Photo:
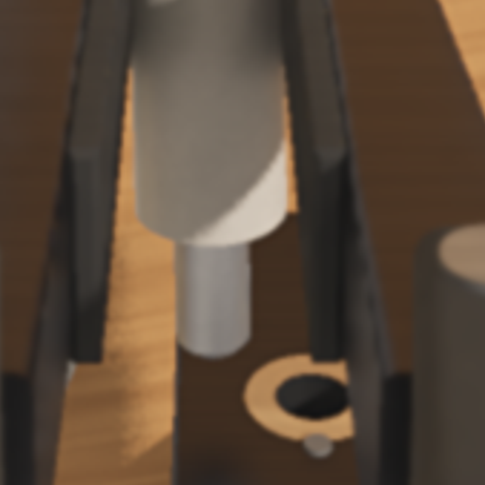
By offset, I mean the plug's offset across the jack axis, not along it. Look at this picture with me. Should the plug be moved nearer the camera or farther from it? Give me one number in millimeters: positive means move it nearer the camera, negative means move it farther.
-1.6 mm
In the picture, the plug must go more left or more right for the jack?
More right
